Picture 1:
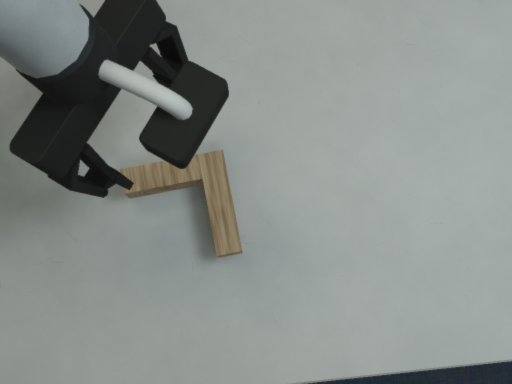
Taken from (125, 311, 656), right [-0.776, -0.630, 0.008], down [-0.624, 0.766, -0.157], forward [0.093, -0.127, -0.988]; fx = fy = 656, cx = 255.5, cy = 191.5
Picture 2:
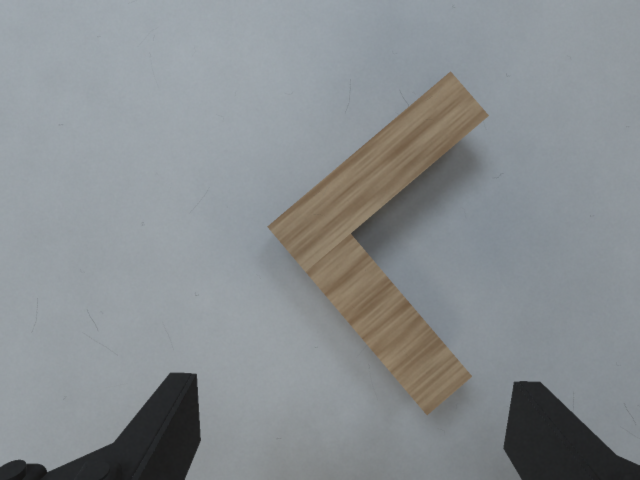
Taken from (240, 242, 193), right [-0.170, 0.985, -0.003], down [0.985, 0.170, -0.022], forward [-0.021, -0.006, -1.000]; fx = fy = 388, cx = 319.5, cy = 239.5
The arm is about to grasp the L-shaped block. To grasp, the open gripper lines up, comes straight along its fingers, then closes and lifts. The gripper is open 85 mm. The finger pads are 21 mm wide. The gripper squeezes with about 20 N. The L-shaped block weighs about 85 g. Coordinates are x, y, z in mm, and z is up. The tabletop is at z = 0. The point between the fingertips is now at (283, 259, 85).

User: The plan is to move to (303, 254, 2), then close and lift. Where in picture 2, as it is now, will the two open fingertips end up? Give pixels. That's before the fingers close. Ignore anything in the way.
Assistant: (235, 376) and (408, 380)

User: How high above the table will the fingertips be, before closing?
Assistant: 2 mm

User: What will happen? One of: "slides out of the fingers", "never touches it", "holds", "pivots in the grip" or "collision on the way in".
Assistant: collision on the way in

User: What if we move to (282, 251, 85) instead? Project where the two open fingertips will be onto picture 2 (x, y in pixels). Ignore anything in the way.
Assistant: (173, 398) and (481, 406)

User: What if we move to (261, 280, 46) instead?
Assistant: (297, 317) and (523, 322)

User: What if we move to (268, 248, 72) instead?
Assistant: (187, 338) and (460, 344)

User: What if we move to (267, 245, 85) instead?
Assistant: (159, 341) and (466, 349)

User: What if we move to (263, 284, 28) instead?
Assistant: (309, 315) and (511, 320)

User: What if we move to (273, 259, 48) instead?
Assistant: (235, 340) and (464, 346)

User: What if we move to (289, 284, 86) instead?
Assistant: (286, 448) and (599, 456)

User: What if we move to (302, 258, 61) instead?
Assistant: (208, 434) and (461, 440)
